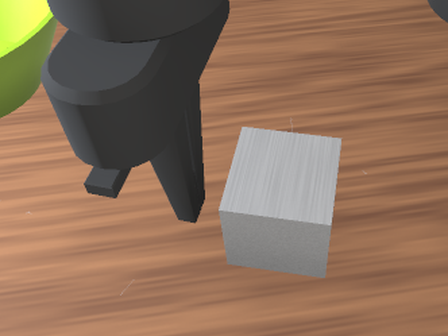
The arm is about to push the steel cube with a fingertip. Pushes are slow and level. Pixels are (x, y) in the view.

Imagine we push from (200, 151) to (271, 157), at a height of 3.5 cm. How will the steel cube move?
It slides, and turns clockwise by about 20° (seen from above).
